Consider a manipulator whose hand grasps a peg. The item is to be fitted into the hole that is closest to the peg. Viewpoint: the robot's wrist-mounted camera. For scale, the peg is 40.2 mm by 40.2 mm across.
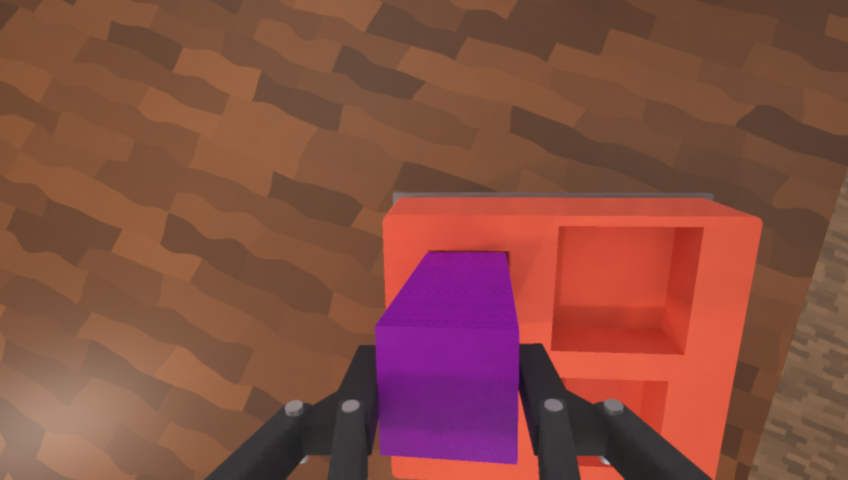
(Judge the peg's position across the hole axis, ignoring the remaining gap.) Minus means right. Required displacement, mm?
-1 mm
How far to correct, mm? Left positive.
-1 mm
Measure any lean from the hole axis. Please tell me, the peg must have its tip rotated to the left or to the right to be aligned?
To the left.
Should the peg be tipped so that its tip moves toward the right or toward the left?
Its tip should move toward the left.
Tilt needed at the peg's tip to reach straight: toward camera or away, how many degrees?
Toward, 5.9°
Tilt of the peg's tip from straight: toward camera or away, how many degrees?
Away, 5.9°
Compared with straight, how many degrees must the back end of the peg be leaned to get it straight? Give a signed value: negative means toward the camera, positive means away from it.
+5.9°
